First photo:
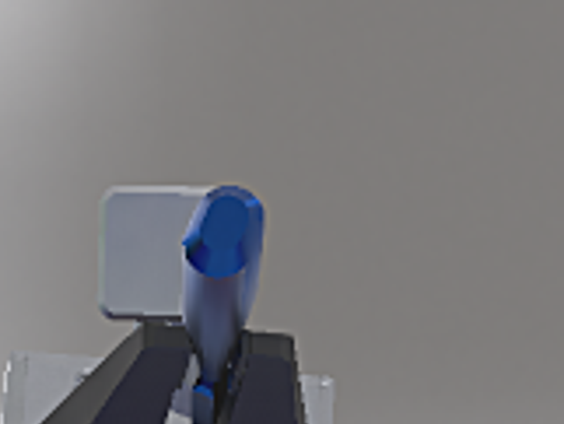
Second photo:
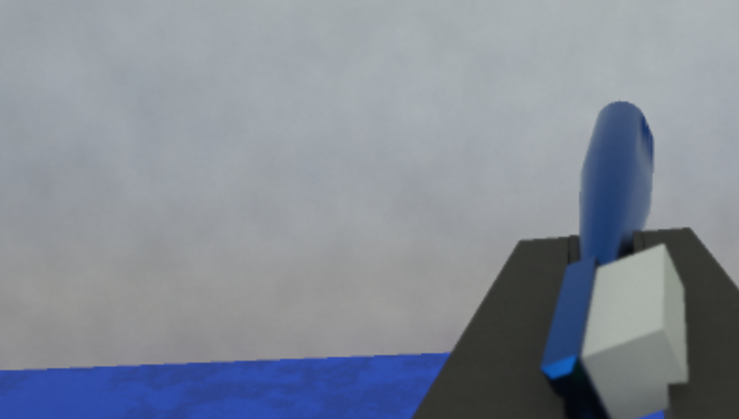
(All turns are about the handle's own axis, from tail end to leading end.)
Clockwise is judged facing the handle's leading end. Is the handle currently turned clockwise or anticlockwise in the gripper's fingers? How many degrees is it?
clockwise, 20°
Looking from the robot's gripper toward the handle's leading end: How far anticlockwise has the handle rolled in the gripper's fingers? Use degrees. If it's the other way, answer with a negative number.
+20
